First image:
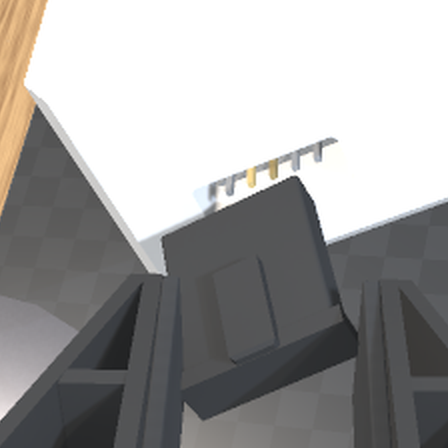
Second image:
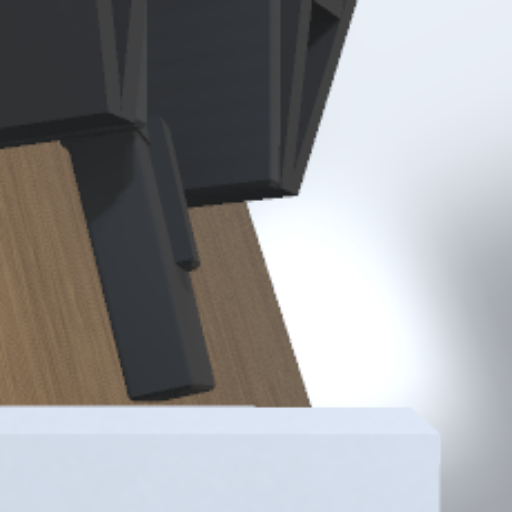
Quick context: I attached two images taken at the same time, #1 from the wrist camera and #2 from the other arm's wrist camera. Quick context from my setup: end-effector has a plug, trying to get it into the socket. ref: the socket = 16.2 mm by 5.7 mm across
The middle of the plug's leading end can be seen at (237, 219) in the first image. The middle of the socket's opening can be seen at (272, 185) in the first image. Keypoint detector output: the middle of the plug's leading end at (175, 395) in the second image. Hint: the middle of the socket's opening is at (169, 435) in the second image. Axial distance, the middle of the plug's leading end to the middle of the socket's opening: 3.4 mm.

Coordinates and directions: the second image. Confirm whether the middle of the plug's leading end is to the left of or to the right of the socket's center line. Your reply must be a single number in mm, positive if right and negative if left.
0.5

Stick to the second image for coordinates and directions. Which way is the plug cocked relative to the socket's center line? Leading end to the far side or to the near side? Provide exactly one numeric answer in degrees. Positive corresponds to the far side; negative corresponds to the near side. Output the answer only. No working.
4

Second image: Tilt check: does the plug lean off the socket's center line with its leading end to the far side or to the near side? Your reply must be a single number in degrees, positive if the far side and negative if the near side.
4

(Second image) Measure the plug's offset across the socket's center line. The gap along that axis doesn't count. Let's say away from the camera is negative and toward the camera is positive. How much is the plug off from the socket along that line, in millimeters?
-4.0 mm

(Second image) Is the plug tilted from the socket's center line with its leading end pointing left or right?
Right

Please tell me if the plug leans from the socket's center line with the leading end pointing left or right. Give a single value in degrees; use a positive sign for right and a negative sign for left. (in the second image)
13

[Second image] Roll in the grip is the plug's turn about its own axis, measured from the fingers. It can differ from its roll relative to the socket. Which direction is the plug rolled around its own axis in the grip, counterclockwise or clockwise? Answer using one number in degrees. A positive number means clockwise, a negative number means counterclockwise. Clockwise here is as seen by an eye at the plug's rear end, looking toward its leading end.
-26
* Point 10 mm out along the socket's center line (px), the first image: (271, 244)
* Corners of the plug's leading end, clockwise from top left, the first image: (158, 235), (296, 171), (315, 202), (182, 264)
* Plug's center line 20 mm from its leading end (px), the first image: (270, 371)
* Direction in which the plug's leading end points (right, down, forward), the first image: [-0.17, -0.81, 0.57]
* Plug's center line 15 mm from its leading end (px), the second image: (129, 199)
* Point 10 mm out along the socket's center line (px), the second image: (168, 300)
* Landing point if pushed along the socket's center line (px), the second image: (176, 439)
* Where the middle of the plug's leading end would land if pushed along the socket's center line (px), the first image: (238, 199)
